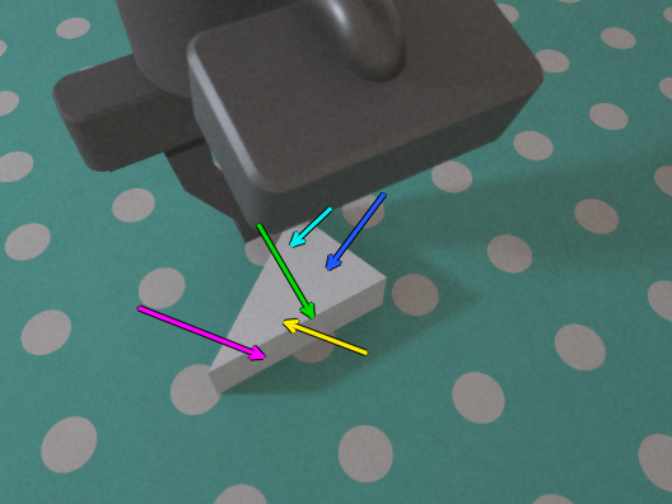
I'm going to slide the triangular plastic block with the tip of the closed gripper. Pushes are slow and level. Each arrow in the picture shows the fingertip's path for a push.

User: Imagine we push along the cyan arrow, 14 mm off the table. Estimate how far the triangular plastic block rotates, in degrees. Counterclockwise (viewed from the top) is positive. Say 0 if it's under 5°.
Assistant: 25
